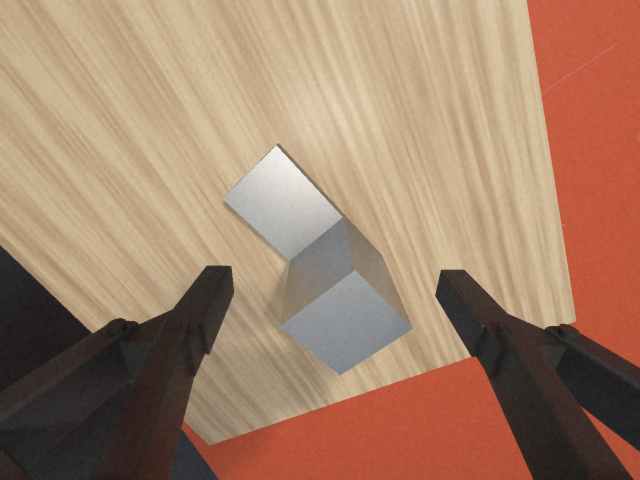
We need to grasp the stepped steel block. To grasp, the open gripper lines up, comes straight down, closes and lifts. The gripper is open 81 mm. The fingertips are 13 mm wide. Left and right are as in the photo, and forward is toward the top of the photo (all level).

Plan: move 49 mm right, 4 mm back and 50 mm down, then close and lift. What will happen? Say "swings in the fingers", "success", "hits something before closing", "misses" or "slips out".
hits something before closing

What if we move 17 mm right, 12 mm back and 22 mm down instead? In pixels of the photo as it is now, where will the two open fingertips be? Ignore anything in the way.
(284, 276) and (453, 278)

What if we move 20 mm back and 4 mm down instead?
(240, 314) and (427, 316)

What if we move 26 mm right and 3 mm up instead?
(299, 282) and (506, 286)

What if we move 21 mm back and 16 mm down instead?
(246, 299) and (418, 301)
